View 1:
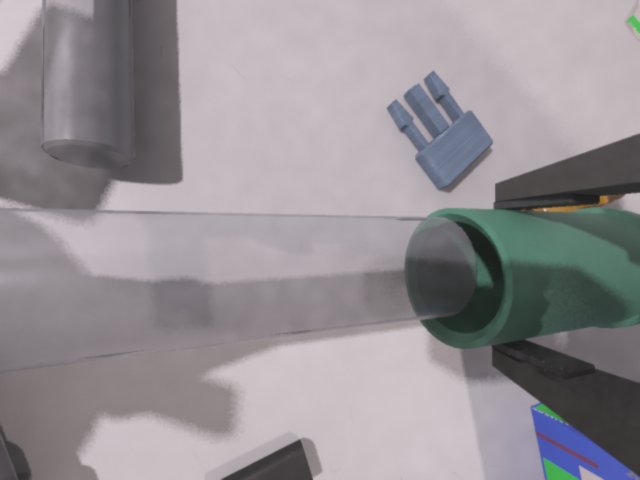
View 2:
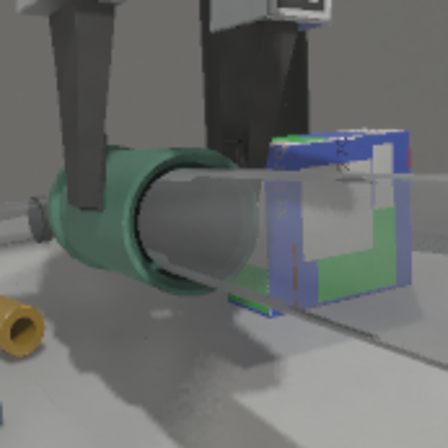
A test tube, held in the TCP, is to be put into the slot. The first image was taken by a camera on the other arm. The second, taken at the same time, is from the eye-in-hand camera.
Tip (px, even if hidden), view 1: (439, 265)
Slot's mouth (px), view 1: (446, 276)
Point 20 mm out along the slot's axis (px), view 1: (369, 281)
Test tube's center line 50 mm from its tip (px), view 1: (195, 278)
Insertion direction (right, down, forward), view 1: [0.94, -0.01, 0.35]
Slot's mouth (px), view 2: (192, 222)
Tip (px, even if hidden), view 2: (186, 221)
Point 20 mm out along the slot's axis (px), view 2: (238, 230)
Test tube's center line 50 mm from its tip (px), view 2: (332, 248)
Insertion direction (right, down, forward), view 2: [-0.32, -0.01, 0.95]
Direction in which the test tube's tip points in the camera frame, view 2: [-0.32, -0.02, 0.95]
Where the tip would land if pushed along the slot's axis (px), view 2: (181, 220)
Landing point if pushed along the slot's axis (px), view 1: (448, 265)
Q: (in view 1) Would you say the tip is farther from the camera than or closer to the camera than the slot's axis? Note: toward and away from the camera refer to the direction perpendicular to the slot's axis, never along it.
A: Closer
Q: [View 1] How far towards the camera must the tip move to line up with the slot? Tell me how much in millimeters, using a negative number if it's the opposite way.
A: -1
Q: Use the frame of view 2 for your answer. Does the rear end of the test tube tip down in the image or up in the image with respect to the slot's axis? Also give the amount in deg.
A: 0°
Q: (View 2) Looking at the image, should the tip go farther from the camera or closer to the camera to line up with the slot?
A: Farther
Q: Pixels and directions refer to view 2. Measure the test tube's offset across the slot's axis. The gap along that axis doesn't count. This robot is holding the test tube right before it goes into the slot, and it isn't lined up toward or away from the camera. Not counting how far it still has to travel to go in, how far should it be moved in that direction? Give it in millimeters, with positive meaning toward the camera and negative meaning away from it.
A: -3 mm
